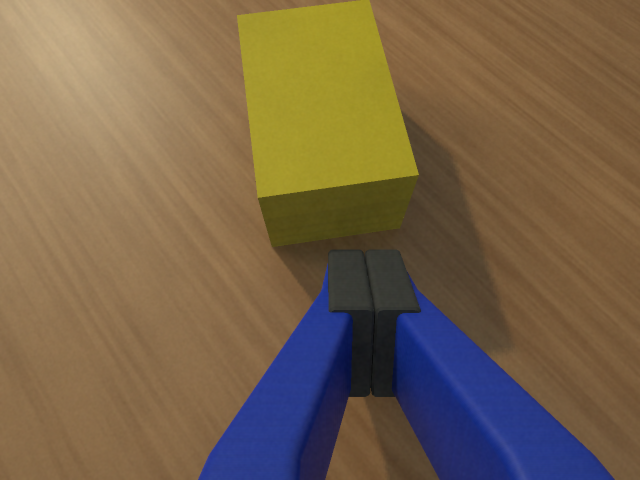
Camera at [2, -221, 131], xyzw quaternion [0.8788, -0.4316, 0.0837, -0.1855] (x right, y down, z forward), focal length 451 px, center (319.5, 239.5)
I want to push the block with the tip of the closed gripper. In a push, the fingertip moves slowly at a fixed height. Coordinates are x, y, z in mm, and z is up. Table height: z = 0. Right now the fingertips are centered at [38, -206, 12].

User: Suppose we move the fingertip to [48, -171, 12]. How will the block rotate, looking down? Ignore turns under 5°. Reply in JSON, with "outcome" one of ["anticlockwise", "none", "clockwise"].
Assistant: {"outcome": "clockwise"}

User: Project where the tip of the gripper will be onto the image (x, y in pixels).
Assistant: [289, 192]

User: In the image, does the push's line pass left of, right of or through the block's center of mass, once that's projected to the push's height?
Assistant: Left of it

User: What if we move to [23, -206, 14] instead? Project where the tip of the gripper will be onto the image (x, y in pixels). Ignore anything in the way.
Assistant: [331, 327]

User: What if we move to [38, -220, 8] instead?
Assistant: [403, 322]

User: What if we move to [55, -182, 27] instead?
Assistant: [333, 171]

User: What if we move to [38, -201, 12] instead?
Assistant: [347, 277]
